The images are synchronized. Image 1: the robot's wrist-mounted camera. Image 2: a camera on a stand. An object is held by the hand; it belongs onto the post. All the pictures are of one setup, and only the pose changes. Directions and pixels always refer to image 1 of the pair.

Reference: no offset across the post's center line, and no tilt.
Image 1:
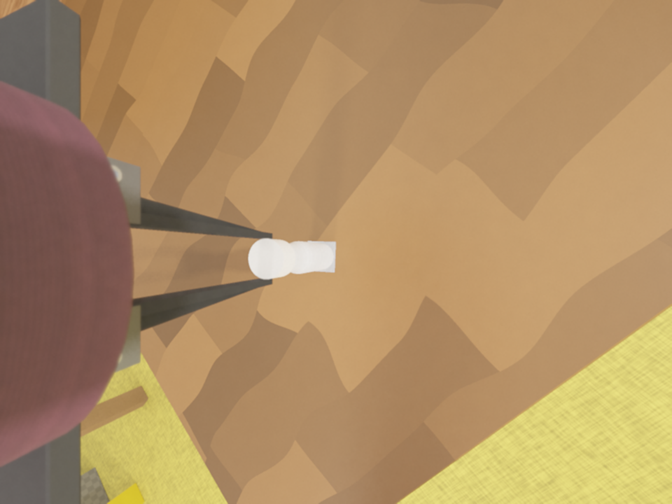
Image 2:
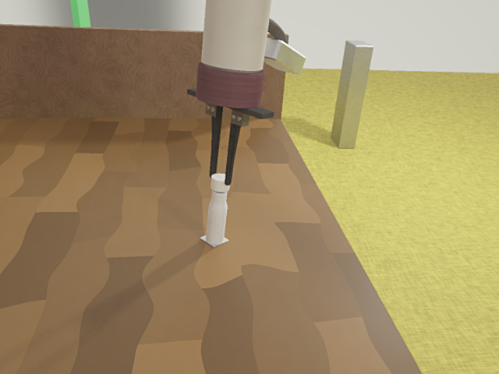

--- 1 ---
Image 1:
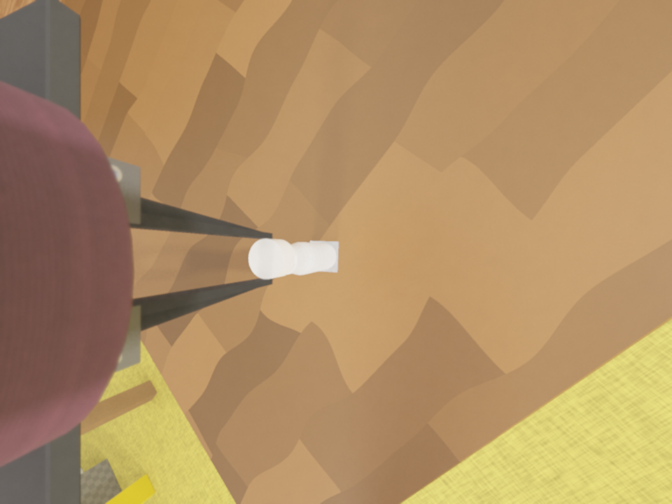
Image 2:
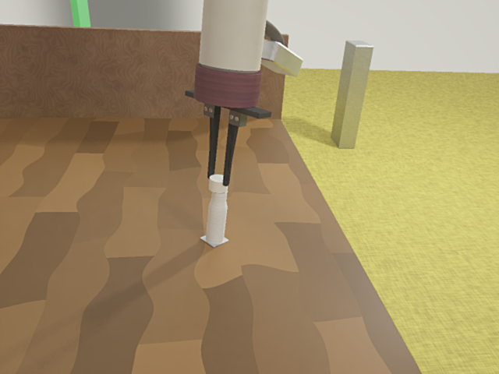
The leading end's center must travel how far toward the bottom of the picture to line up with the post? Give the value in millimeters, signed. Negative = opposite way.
1.6

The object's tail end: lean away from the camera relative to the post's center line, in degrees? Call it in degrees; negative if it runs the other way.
0.0
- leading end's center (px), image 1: [279, 257]
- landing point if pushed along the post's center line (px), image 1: [280, 257]

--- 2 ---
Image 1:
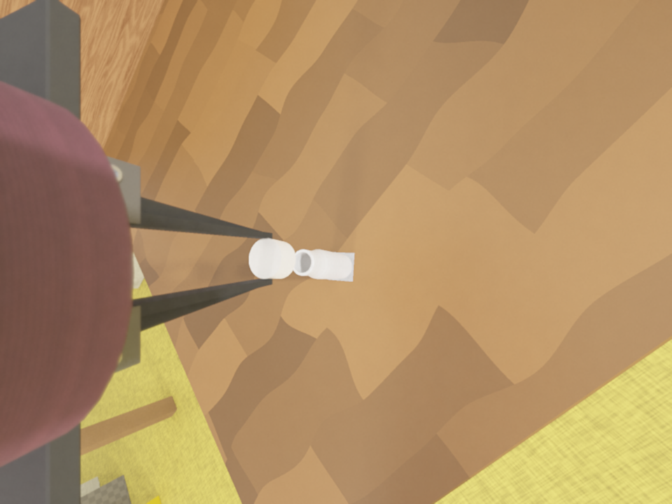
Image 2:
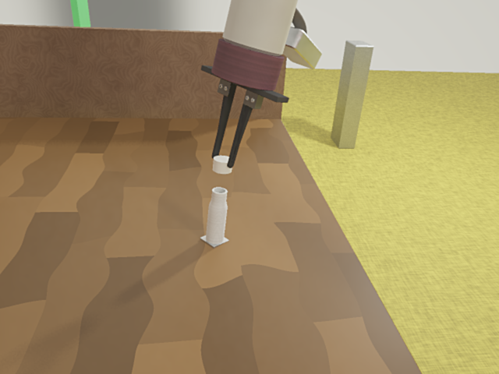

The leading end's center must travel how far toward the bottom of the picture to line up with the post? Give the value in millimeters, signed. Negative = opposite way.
0.0

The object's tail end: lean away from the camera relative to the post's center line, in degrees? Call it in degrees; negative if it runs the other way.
-0.1
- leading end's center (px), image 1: [280, 259]
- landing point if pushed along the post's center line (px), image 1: [302, 262]
